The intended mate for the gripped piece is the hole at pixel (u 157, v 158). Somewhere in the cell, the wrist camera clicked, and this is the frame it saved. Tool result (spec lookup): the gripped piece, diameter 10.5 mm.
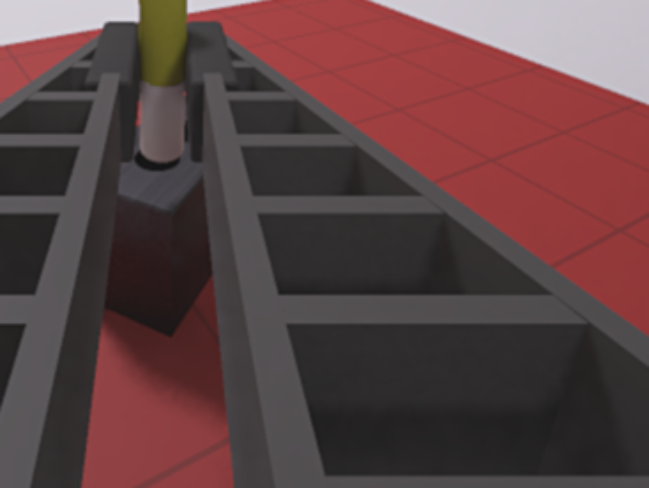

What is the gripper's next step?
Tilt the gripped piece's back end 5° further from the camera, pivoting on its tip. Move the gripped piece 1.3 mm to the left and 15.3 mm further from the camera. Then guide it straight in.
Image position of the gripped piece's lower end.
(162, 149)
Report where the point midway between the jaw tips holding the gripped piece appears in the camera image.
(162, 54)
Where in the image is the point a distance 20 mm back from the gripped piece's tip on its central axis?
(162, 79)
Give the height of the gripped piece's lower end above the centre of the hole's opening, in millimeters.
12.4 mm
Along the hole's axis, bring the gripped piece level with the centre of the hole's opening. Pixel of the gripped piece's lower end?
(162, 191)
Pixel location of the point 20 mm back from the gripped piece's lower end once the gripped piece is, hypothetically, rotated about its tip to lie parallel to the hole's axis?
(162, 75)
